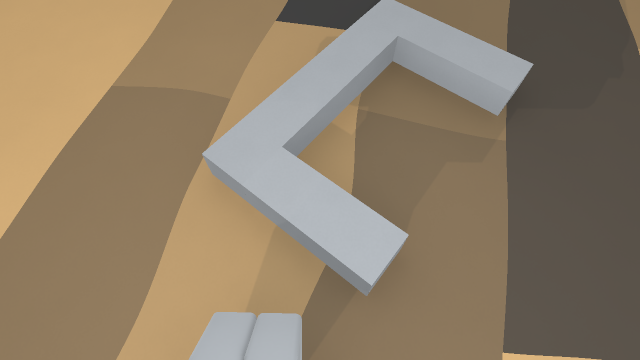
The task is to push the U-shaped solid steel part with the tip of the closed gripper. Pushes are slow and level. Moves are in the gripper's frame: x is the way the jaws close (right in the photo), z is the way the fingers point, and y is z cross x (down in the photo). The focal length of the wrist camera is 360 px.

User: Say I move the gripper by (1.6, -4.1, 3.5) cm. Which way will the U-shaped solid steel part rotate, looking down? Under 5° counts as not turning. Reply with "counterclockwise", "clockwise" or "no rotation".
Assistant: no rotation

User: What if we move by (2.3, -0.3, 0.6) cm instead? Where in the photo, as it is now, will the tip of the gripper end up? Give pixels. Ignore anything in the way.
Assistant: (338, 325)

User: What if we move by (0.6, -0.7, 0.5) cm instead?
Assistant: (281, 315)

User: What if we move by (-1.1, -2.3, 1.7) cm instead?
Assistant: (232, 247)
